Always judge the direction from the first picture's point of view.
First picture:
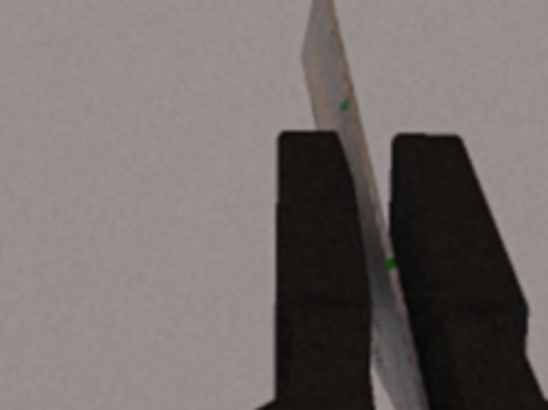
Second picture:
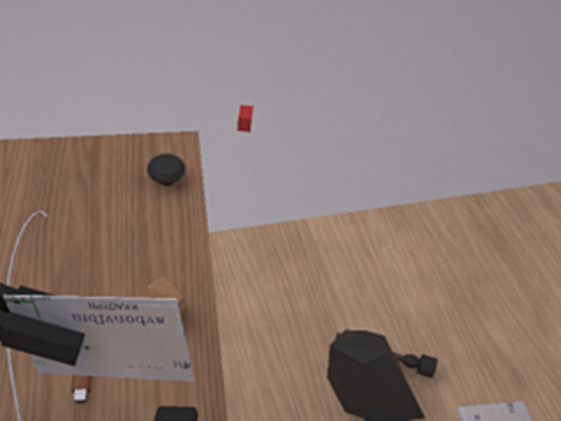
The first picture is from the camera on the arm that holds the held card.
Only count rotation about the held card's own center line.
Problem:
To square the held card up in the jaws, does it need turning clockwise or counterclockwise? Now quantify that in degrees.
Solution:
13° clockwise
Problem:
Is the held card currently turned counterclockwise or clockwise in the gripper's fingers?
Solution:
Counterclockwise
